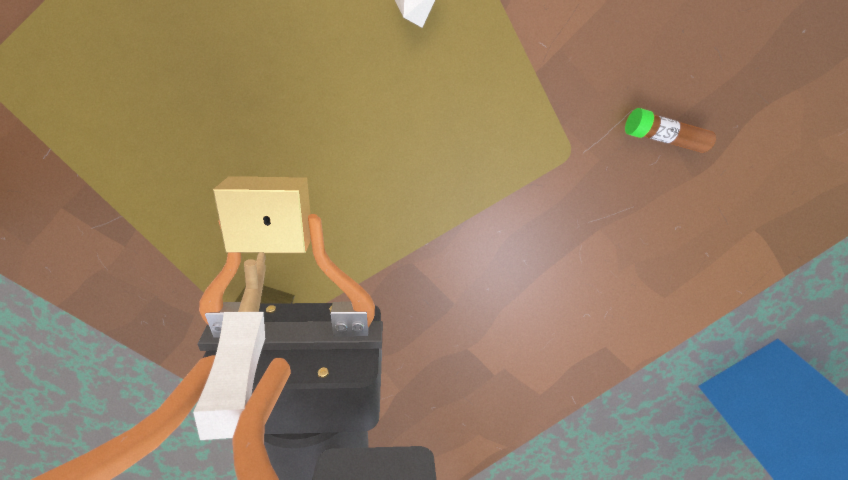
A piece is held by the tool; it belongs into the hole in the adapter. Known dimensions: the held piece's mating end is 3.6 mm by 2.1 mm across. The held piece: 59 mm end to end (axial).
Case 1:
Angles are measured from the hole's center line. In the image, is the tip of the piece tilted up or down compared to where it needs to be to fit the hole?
up
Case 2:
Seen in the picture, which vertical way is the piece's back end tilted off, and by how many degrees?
Down, 8°
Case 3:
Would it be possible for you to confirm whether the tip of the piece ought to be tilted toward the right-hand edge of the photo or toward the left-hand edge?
It ought to be tilted toward the right-hand edge.
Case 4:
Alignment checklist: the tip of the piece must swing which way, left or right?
right
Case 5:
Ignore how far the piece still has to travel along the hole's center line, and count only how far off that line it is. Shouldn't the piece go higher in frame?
Yes
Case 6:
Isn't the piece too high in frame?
No
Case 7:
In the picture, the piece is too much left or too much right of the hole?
Too much right
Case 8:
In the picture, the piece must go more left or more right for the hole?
More left
